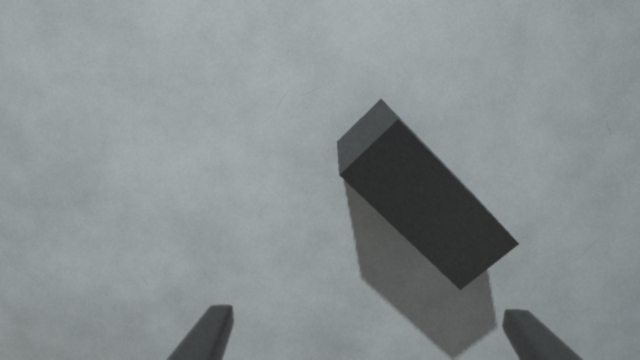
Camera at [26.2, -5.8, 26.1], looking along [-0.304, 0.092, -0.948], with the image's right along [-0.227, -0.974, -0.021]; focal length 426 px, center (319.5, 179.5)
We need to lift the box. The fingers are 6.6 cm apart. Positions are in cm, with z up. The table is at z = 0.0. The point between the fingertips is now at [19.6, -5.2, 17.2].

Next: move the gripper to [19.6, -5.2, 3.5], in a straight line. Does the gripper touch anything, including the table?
Yes.

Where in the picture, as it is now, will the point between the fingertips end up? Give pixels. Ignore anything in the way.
[346, 161]

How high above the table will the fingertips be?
3.5 cm
